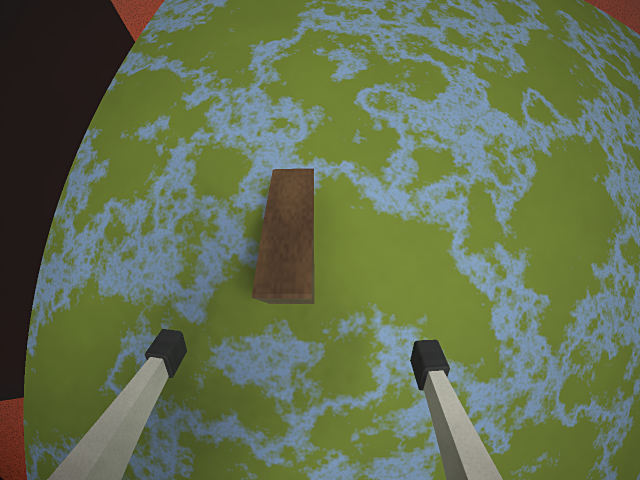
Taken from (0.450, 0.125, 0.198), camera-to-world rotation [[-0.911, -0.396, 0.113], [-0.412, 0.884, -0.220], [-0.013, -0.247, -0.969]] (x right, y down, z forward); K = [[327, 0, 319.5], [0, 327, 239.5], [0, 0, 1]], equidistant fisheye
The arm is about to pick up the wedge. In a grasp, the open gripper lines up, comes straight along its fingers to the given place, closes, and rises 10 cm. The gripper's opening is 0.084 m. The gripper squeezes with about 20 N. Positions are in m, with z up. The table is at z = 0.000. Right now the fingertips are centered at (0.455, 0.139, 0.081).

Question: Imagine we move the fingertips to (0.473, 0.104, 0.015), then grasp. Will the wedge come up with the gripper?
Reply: Yes.

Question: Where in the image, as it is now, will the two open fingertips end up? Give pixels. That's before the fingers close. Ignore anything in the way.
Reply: (230, 268) and (375, 272)

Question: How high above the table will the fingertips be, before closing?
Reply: 0.015 m

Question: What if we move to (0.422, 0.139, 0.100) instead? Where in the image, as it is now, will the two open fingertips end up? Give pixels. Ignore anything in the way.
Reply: (251, 394) and (510, 386)

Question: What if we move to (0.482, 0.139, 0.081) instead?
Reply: (131, 309) and (342, 324)
